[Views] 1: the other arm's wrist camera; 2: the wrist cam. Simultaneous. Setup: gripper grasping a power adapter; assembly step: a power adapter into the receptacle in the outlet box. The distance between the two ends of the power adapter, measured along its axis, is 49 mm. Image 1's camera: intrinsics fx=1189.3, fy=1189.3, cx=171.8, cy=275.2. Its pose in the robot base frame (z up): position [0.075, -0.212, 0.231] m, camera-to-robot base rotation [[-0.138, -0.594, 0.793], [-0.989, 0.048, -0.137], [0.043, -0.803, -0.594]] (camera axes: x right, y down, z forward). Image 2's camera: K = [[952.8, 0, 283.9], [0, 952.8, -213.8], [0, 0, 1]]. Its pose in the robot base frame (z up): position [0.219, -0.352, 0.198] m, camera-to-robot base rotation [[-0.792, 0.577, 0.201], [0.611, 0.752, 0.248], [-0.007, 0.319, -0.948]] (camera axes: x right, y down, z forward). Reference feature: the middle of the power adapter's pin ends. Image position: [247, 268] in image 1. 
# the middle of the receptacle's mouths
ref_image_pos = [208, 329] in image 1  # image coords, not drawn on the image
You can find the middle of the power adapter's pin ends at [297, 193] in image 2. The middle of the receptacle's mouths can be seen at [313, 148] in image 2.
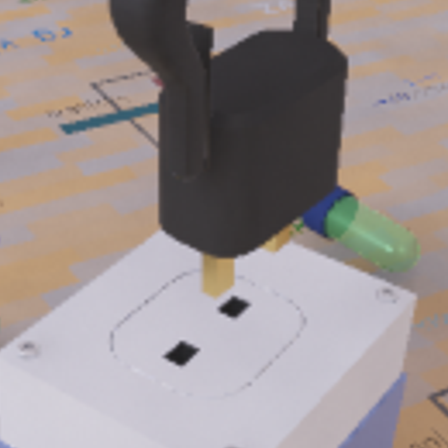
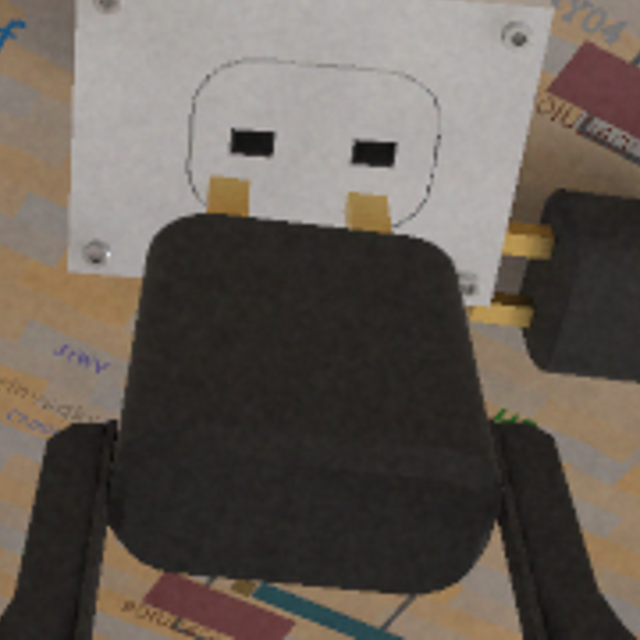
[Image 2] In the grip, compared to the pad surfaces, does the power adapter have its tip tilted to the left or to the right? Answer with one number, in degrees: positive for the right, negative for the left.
1
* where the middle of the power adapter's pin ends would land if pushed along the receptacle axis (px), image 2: [296, 116]
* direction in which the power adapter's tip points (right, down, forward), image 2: [0.00, -0.36, 0.93]

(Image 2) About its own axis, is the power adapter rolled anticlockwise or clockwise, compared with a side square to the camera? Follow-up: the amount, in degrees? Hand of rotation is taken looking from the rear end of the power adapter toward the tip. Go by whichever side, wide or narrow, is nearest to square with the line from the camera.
10 degrees clockwise

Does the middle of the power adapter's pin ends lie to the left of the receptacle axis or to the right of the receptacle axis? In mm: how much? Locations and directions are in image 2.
3 mm left

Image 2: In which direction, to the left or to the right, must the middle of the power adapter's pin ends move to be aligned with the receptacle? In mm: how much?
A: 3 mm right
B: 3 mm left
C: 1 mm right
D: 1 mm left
A
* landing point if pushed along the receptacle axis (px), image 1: [240, 333]

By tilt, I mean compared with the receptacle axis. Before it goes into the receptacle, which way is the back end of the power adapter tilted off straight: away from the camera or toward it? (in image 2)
The back end is tilted 2° away from the camera.

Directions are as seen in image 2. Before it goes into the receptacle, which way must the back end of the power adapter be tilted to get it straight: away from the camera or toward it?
The back end must be tilted 2° toward the camera.
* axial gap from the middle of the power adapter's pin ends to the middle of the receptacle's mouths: 19 mm

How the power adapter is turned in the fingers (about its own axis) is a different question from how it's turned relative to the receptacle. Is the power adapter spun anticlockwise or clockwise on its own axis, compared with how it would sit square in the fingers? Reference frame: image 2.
clockwise

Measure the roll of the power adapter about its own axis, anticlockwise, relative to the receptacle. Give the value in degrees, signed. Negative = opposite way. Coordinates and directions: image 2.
-3

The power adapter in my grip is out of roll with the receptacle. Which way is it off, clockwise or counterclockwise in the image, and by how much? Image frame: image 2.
Clockwise, by 3°.
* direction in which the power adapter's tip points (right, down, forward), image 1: [0.00, 0.81, 0.59]

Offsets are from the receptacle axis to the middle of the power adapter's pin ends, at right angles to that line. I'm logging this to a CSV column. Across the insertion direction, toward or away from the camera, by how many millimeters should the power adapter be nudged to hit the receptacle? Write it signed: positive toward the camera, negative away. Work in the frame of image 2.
-7

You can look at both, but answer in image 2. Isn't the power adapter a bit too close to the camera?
Yes
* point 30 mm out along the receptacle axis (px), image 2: [317, 284]
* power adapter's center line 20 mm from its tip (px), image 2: [299, 301]
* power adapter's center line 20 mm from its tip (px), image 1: [250, 192]
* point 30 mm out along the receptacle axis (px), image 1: [217, 223]

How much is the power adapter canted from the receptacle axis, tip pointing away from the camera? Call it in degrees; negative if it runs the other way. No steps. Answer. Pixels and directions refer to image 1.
0
